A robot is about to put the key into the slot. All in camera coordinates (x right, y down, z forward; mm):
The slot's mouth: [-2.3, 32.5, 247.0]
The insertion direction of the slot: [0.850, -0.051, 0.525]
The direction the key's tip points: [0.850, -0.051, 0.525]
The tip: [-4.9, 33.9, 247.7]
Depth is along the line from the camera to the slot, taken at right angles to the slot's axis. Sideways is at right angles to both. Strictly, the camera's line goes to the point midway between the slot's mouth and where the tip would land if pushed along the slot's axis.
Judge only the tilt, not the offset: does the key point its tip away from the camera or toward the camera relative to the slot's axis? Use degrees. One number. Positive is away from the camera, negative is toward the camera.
0
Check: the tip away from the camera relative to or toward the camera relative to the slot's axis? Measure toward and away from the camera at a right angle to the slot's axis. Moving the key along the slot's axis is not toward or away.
away
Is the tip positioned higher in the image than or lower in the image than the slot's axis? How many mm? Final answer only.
lower, 1 mm
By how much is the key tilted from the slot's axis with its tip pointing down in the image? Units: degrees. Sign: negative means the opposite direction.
0
